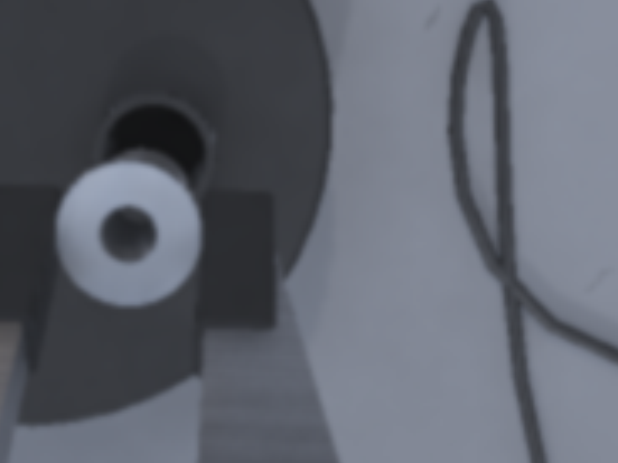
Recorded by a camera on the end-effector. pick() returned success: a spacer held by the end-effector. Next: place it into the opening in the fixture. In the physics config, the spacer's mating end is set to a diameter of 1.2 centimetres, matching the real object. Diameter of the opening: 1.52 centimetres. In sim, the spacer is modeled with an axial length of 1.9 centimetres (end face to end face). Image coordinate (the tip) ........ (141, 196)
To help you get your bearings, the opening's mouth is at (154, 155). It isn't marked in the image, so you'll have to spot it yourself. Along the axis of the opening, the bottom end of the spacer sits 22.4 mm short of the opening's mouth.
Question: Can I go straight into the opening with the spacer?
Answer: Yes. It's lined up and straight, so guide it straight in.
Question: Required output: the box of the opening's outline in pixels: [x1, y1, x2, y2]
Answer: [101, 103, 206, 207]
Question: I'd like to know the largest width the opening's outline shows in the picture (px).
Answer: 105 px
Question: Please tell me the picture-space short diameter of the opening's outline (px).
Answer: 103 px
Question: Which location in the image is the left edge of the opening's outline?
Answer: (101, 155)
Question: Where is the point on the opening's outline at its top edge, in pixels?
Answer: (154, 103)
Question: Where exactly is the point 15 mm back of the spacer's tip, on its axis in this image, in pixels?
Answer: (131, 226)
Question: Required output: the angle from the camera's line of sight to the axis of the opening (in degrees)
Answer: 12 degrees
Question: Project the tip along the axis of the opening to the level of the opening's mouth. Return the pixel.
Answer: (154, 161)
